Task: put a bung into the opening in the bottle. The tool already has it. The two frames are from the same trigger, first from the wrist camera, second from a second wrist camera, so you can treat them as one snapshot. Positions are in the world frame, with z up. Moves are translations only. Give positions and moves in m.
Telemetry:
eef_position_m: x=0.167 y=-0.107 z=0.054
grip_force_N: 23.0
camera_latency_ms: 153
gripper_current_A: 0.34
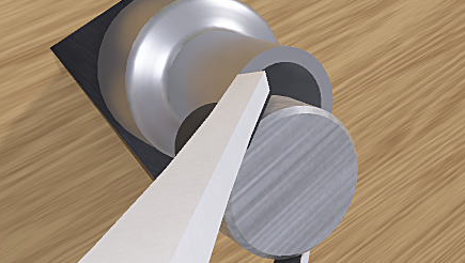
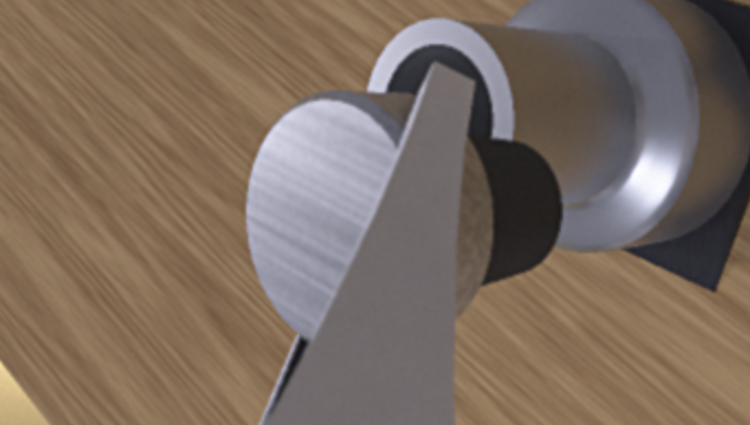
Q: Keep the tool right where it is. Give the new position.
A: x=0.167 y=-0.107 z=0.054
